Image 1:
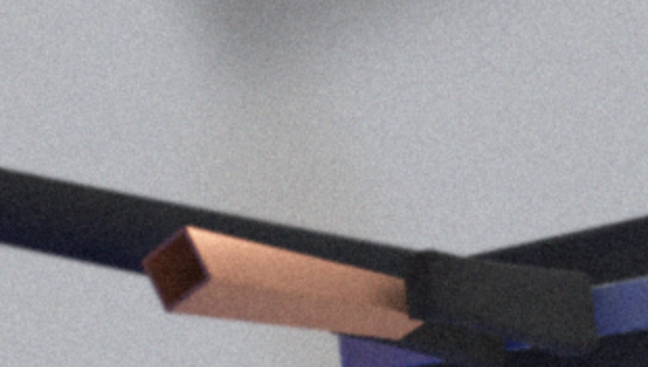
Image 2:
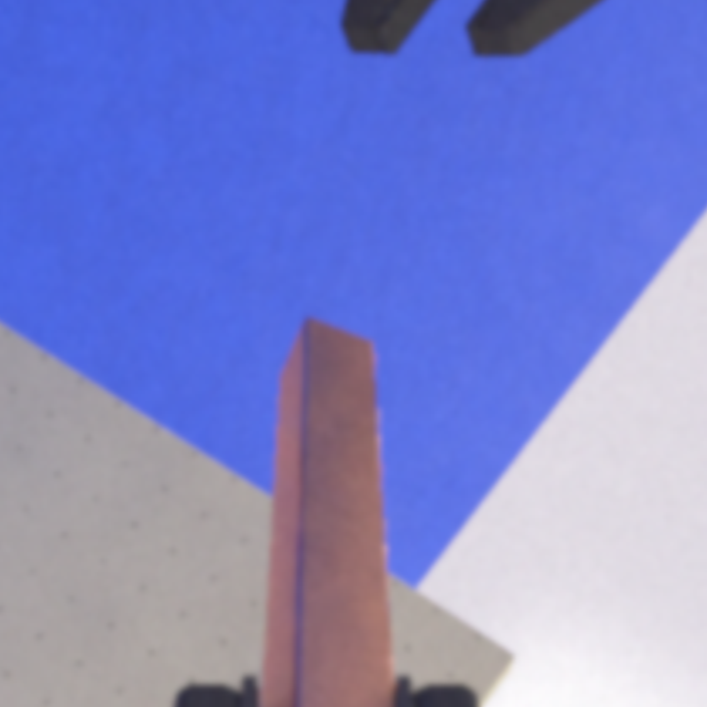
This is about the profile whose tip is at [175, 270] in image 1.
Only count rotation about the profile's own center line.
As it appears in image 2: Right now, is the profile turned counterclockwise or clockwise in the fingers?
Clockwise
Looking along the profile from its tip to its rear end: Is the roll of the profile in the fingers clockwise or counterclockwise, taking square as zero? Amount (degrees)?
Counterclockwise, 22 degrees
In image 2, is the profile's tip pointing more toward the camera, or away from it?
Away
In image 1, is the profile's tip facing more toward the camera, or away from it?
Toward
